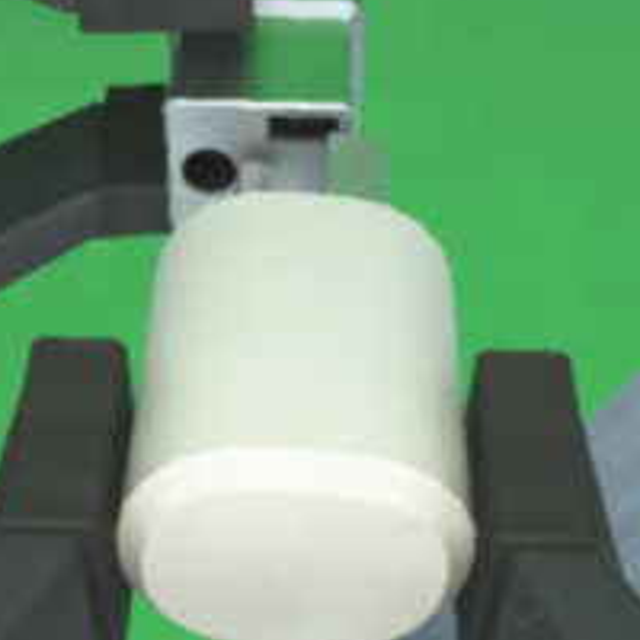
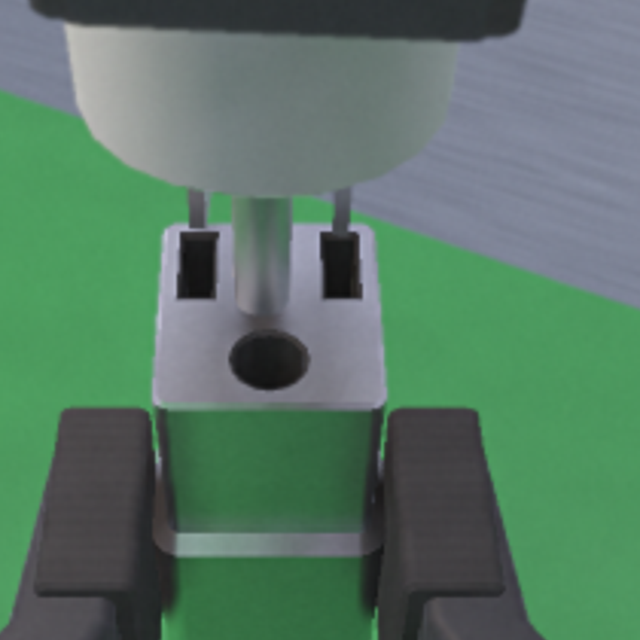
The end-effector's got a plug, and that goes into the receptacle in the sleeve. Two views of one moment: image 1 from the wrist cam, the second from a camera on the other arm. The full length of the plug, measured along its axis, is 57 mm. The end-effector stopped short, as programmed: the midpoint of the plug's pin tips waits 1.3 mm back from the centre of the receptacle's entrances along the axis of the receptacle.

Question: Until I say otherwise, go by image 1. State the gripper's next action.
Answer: Twist the plug 4° counterclockwise, as seen from its tail end. Shift the plug 5.6 mm left. Then slide it straight in.
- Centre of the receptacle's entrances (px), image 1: (258, 172)
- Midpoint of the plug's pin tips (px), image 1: (305, 179)
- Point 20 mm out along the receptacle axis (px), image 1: (250, 285)
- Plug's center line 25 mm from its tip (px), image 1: (301, 325)
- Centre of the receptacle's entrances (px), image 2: (269, 307)
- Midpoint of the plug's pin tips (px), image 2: (267, 250)
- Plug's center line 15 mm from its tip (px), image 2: (267, 113)
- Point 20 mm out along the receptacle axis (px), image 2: (269, 121)
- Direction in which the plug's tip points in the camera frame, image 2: [0.00, 0.60, 0.80]
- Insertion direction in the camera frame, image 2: [0.00, 0.60, 0.80]
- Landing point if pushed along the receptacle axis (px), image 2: (267, 261)
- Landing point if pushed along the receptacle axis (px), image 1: (306, 173)
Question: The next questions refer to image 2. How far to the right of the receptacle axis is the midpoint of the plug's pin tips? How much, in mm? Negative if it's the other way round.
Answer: -0.2
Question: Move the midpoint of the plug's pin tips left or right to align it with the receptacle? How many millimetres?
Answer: Right, 0.2 mm
